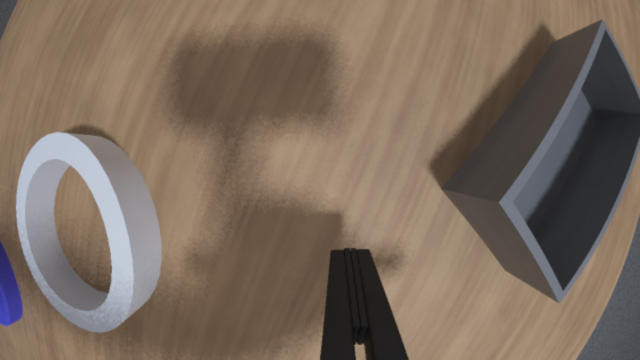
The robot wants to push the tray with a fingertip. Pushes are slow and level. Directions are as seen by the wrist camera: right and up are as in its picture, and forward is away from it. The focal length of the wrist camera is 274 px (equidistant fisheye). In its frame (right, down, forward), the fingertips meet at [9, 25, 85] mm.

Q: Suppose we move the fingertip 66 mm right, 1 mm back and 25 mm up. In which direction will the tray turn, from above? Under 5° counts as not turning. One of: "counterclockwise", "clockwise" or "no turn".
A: no turn

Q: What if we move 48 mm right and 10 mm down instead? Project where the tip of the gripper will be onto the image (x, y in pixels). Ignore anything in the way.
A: [476, 275]

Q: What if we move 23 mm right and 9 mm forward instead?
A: [407, 248]
